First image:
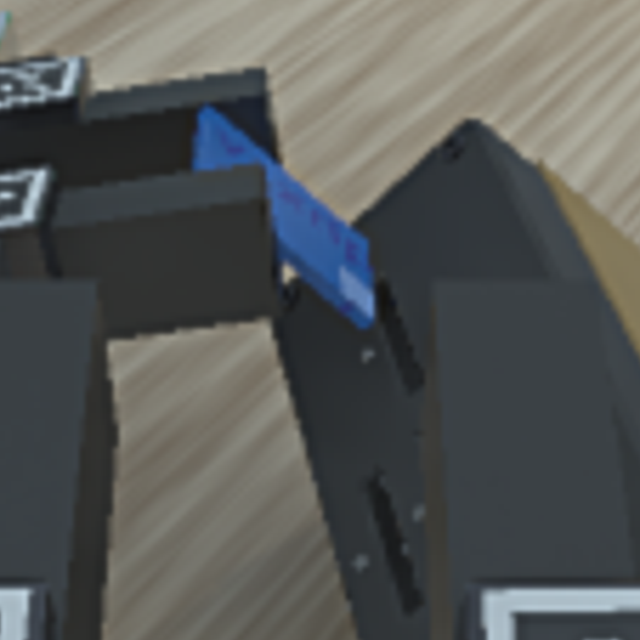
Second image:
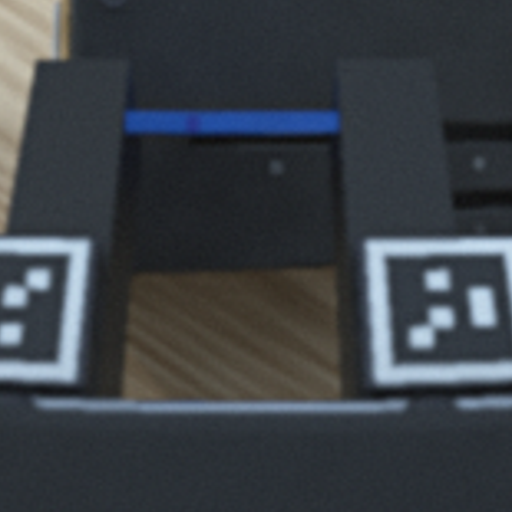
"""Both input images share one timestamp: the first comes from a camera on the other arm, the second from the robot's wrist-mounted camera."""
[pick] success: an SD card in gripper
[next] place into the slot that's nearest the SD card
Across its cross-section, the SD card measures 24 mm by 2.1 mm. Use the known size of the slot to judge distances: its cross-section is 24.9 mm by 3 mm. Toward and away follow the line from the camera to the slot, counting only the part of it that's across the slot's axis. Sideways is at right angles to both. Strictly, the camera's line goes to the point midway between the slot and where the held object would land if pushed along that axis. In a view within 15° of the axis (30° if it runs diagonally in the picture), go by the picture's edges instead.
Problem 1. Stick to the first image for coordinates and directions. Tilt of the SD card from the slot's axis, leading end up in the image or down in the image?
down

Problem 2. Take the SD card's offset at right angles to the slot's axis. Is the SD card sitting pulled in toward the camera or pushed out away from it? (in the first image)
Pushed out away from the camera, 6 mm.

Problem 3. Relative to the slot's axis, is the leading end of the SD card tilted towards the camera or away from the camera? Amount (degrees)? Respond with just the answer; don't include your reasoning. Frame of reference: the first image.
towards, 13°

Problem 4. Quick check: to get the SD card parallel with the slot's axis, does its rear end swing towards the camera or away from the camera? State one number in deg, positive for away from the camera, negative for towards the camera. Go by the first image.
-13
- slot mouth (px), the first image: (393, 334)
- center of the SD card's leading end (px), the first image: (366, 284)
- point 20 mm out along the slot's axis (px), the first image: (294, 262)
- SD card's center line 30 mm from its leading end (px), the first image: (210, 151)
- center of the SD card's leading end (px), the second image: (238, 126)
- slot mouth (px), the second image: (275, 134)
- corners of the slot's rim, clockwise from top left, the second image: (192, 125), (355, 124), (355, 143), (192, 145)
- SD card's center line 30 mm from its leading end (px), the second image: (232, 123)
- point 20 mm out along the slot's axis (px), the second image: (313, 131)
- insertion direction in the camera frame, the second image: [-0.23, 0.07, 0.97]
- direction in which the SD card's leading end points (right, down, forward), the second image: [0.00, 0.05, 1.00]
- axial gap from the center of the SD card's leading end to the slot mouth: 5 mm
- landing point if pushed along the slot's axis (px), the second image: (231, 127)
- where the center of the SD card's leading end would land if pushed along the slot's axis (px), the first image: (388, 300)

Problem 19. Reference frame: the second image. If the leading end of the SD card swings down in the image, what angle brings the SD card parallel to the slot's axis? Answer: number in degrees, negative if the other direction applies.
+1
